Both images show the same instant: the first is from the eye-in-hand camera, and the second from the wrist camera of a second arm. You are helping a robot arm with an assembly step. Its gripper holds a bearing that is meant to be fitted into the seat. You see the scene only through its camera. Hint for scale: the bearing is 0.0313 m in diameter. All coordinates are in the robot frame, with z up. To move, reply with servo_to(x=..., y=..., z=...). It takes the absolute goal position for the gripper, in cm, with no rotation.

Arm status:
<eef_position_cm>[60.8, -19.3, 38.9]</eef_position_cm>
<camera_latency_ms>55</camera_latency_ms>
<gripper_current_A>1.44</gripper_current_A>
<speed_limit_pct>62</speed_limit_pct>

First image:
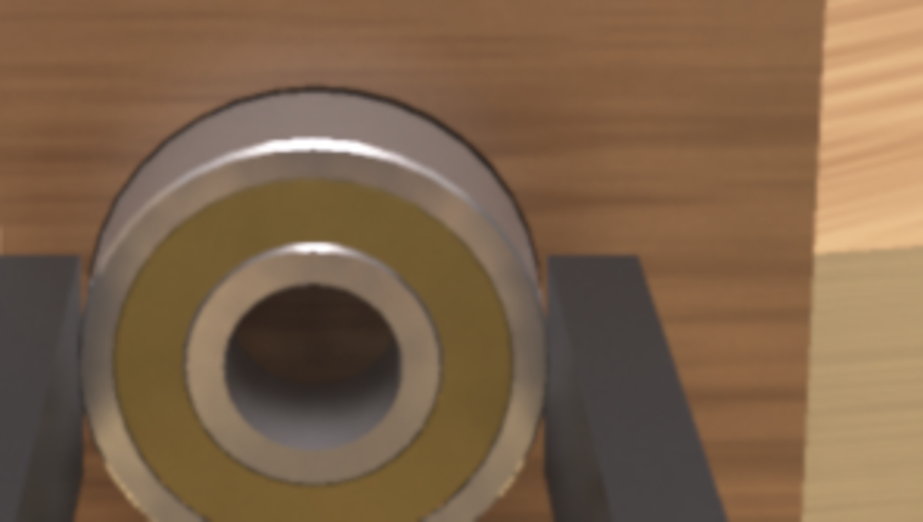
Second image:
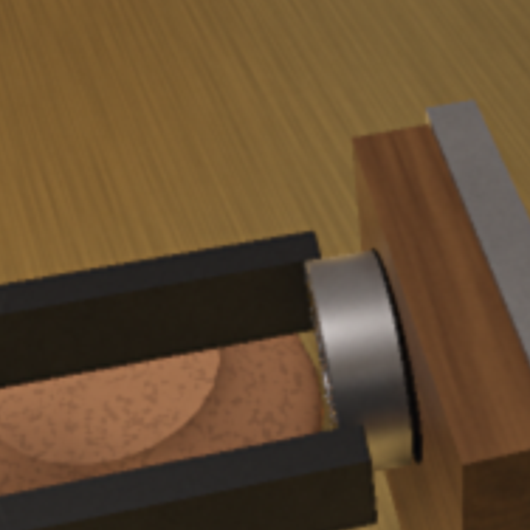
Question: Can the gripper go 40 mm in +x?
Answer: servo_to(x=64.8, y=-19.3, z=38.9)
